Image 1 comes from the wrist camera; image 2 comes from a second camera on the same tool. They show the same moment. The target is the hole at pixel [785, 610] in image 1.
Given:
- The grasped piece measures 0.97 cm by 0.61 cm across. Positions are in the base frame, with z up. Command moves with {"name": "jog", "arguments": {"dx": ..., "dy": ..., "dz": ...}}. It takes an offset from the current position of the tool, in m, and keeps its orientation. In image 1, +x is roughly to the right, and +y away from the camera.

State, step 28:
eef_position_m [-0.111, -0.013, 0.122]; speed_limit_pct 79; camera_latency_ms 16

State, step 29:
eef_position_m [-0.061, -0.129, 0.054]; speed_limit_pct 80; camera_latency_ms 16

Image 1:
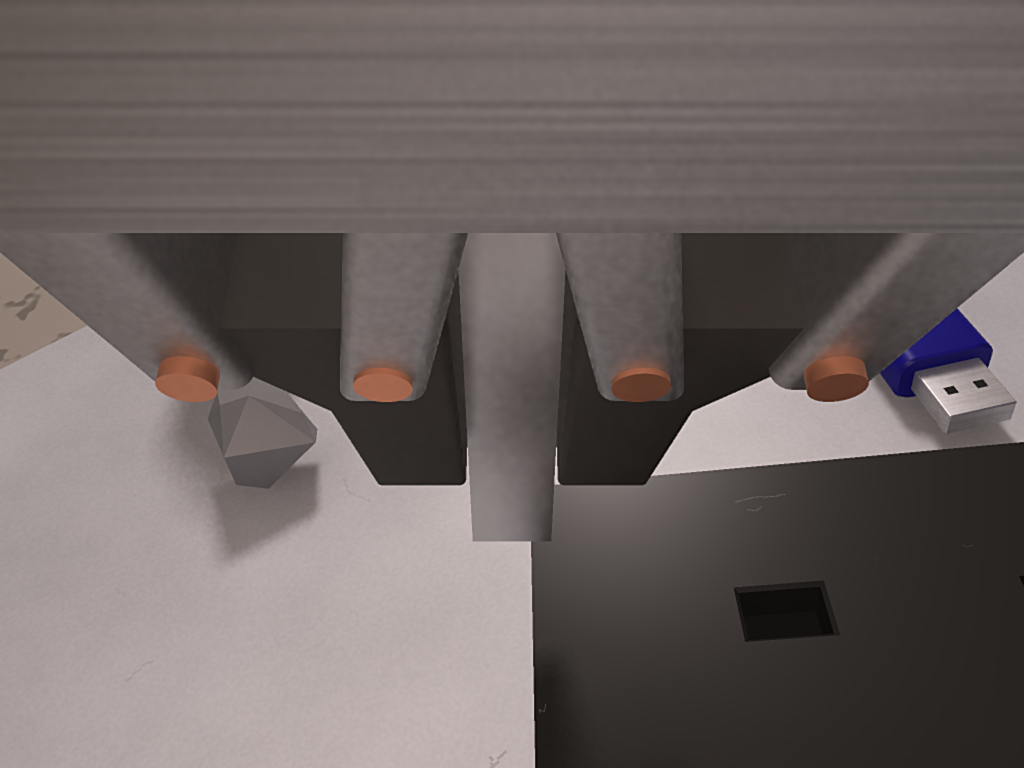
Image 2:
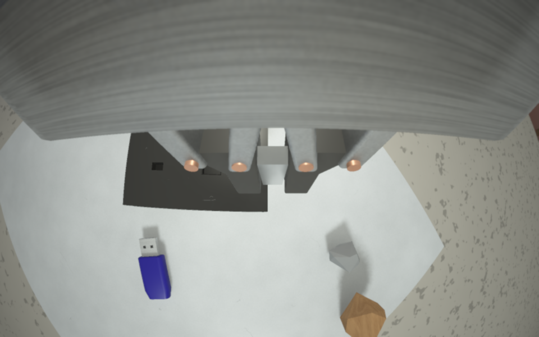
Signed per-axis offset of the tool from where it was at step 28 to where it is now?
[0.050, -0.116, -0.068]
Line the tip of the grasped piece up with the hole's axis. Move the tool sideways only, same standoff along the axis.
{"name": "jog", "arguments": {"dx": 0.033, "dy": -0.007, "dz": 0.000}}
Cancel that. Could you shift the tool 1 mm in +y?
{"name": "jog", "arguments": {"dx": 0.000, "dy": 0.001, "dz": 0.000}}
